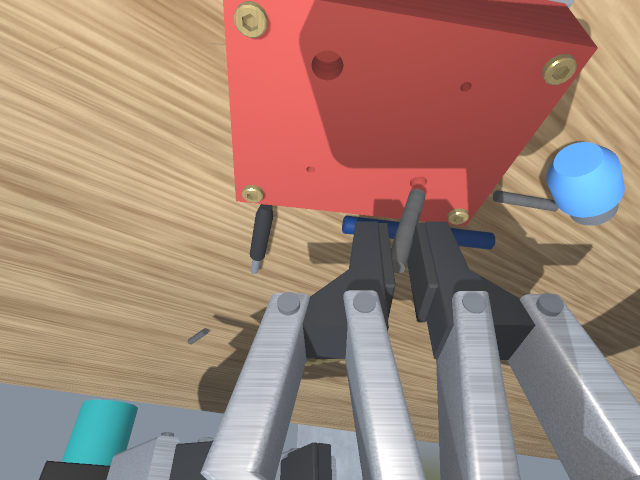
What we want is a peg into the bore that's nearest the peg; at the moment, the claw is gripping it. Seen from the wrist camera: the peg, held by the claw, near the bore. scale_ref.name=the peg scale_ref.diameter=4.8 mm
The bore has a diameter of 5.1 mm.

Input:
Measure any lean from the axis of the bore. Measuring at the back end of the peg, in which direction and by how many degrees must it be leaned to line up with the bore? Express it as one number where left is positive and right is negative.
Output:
-16°

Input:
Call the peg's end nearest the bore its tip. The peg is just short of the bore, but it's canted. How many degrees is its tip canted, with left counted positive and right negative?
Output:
-16°

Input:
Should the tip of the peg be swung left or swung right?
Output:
It should be swung left.

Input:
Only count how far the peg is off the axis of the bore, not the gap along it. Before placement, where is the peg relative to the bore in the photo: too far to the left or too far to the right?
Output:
It's too far to the left.

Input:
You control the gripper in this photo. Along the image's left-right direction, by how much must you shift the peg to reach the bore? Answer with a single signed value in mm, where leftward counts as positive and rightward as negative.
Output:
-0.9 mm

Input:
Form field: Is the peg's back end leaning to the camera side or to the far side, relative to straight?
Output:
The back end leans 13° to the camera side.

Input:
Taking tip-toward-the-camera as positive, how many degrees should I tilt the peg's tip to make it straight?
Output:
13 degrees

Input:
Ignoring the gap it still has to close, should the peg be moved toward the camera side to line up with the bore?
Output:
No

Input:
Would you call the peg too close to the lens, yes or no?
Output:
Yes
